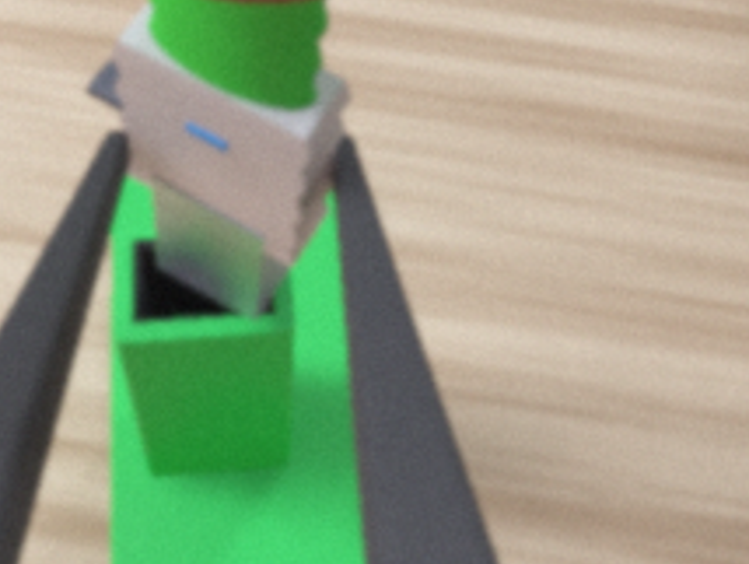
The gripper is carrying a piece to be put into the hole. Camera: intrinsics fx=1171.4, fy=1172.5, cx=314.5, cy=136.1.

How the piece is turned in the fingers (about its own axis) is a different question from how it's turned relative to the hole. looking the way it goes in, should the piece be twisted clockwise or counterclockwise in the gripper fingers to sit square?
counterclockwise
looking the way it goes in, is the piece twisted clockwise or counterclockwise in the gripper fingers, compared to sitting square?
clockwise
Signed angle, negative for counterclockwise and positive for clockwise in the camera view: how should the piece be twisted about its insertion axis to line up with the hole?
-34.7°
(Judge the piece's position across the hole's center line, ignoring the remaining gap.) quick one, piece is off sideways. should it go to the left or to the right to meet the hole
to the left
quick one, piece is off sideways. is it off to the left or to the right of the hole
to the right
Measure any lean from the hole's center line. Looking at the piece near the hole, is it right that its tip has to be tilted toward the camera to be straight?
Yes
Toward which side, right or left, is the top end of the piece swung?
right
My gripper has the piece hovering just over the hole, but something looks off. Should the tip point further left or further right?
Further right.
